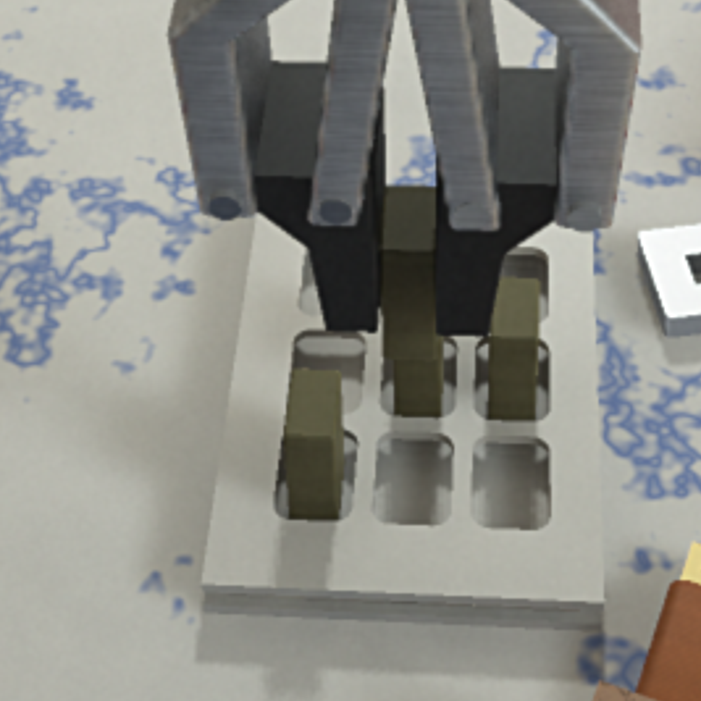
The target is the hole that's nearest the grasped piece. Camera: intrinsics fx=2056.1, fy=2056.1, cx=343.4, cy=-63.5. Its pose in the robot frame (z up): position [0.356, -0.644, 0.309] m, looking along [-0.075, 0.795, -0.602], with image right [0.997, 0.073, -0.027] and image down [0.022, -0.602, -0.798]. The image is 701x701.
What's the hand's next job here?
It's lined up and straight, so slide it straight in.

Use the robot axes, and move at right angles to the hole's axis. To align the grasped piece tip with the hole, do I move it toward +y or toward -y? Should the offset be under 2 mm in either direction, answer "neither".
neither

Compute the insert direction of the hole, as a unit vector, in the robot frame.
[0.00, 0.00, -1.00]

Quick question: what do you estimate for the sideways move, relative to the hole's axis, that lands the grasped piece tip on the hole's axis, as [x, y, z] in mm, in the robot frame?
[-0.1, 1.3, 0.0]
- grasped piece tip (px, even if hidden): [411, 326]
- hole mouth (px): [413, 477]
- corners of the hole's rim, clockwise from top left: [377, 430], [454, 433], [450, 526], [370, 523]
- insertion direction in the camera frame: [0.03, 0.80, 0.60]
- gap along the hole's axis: 37.7 mm
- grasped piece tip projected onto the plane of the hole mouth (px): [413, 484]
